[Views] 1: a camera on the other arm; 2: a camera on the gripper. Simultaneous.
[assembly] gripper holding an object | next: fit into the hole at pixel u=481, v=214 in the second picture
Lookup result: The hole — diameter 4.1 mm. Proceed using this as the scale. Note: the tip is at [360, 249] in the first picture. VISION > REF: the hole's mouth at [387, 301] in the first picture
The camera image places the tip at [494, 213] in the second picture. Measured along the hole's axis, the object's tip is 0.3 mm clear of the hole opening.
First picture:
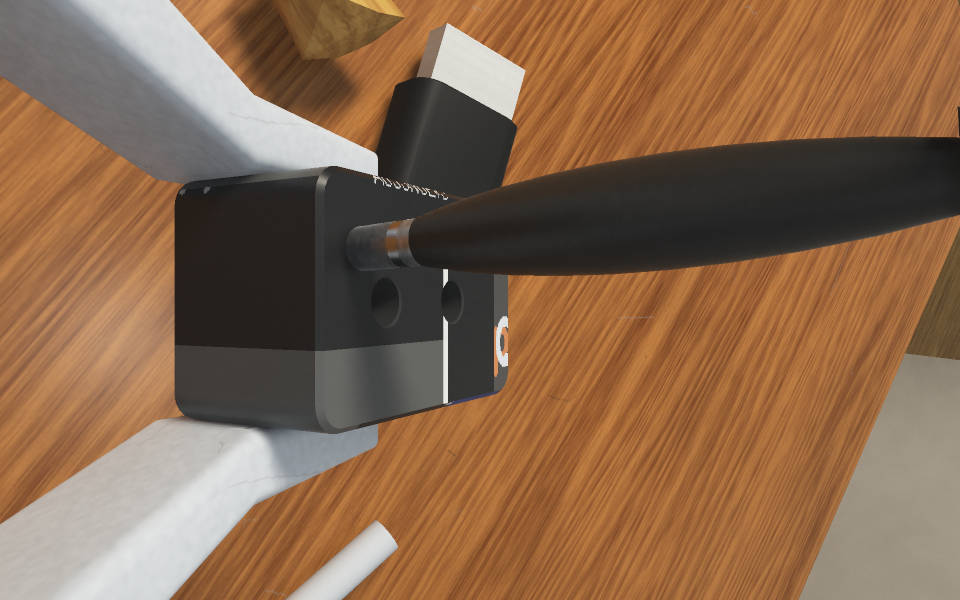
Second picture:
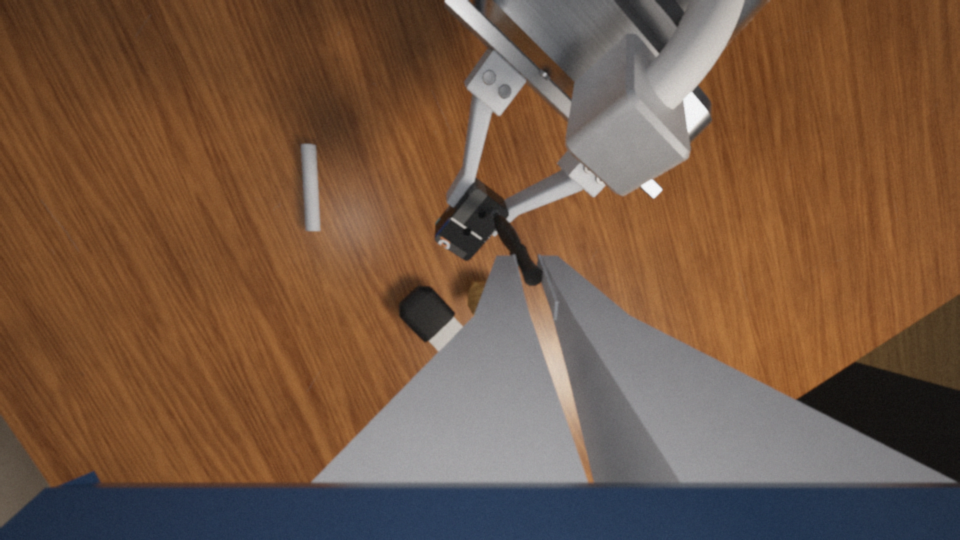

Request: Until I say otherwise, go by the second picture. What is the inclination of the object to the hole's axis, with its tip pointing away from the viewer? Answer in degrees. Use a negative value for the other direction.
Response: 1

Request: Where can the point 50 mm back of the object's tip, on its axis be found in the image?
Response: [525, 264]

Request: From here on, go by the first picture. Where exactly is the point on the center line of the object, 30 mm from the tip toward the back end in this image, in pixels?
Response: [748, 201]

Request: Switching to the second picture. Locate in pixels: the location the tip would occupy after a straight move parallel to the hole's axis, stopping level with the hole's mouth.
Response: [494, 212]

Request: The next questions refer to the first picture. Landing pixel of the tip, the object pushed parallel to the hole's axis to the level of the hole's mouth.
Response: [357, 249]

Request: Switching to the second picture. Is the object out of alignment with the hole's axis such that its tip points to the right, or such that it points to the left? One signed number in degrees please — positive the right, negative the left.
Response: -6

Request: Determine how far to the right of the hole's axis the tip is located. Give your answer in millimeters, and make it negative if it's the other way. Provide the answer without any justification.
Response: 5.8

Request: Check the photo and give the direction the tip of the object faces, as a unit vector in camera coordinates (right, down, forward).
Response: [-0.18, -0.48, 0.86]

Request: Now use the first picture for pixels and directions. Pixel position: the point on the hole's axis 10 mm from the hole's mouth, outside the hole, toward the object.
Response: [491, 302]

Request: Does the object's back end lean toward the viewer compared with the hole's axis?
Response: yes
